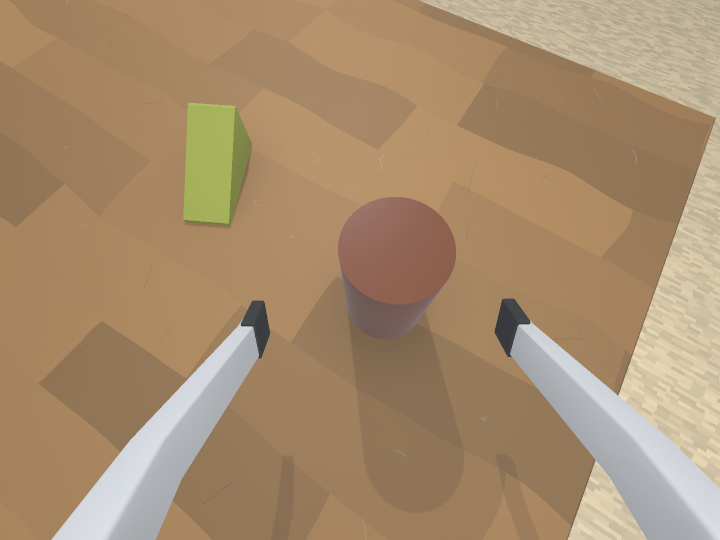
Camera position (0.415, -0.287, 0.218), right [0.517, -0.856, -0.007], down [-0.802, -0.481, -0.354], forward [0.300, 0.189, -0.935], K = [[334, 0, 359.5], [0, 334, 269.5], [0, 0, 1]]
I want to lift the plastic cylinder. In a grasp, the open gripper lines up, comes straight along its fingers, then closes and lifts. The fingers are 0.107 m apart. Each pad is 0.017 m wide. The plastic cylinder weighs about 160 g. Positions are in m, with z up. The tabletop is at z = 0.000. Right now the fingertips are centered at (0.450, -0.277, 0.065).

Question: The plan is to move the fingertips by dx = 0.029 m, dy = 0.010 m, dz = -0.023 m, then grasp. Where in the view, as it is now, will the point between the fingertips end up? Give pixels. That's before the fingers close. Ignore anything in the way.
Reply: (390, 273)

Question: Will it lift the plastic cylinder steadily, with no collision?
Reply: Yes

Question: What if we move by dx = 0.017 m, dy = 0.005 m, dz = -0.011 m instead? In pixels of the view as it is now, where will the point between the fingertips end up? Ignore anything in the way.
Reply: (388, 289)

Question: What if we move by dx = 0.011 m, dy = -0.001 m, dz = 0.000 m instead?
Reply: (397, 297)

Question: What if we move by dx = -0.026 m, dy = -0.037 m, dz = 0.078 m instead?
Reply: (496, 432)

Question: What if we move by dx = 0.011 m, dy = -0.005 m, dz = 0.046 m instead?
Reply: (420, 265)

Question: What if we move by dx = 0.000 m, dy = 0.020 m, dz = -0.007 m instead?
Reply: (346, 299)

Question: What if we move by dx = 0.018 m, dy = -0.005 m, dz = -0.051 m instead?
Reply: (399, 315)

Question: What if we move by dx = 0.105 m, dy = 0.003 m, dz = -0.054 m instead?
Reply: (448, 207)
